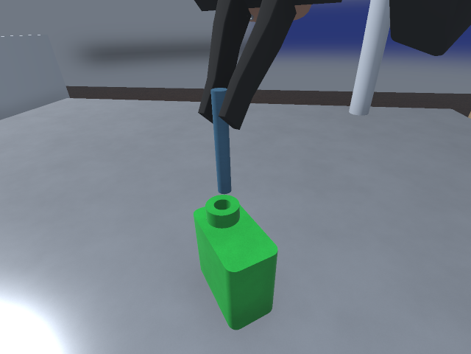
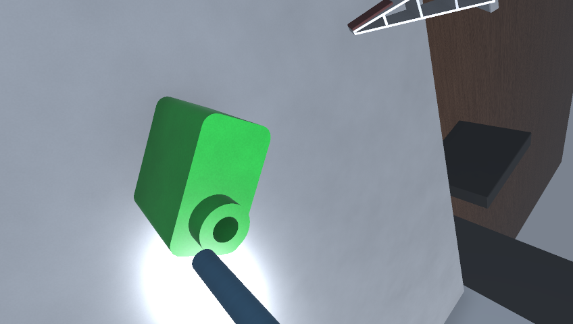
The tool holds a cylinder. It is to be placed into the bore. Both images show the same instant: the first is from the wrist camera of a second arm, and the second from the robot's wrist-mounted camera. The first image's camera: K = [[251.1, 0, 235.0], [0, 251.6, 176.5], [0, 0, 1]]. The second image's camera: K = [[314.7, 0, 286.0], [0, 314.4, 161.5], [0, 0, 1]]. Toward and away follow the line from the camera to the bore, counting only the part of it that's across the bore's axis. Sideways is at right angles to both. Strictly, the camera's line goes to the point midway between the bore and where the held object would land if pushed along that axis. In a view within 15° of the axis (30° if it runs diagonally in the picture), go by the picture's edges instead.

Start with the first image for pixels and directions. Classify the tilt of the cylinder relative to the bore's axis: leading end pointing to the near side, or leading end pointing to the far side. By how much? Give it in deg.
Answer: 0 deg

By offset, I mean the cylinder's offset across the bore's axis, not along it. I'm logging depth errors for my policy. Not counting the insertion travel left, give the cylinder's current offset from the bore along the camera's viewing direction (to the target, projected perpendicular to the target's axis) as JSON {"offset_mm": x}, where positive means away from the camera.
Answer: {"offset_mm": 15.8}

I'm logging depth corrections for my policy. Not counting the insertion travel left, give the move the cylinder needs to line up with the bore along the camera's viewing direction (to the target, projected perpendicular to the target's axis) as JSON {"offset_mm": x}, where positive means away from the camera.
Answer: {"offset_mm": -15.8}

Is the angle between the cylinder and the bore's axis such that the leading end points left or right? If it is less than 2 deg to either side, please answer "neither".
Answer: neither

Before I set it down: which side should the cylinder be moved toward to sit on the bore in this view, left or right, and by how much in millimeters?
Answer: Left, 2.3 millimeters
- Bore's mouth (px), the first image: (222, 204)
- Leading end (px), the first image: (224, 190)
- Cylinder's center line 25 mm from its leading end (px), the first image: (223, 162)
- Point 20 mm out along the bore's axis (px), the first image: (221, 182)
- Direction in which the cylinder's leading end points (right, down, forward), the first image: [0.02, 0.86, 0.51]
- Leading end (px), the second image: (203, 260)
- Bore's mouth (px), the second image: (225, 229)
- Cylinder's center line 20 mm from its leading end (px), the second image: (225, 285)
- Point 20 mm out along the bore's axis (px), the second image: (248, 250)
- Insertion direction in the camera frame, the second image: [-0.62, -0.27, 0.74]
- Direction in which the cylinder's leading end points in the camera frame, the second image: [-0.62, -0.27, 0.74]
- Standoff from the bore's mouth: 2.1 mm
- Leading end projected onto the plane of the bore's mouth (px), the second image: (201, 257)
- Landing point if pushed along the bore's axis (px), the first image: (224, 192)

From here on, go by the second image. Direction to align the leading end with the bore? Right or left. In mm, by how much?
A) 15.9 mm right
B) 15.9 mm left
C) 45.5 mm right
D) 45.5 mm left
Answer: A

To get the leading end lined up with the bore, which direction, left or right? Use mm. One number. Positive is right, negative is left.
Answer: +15.9
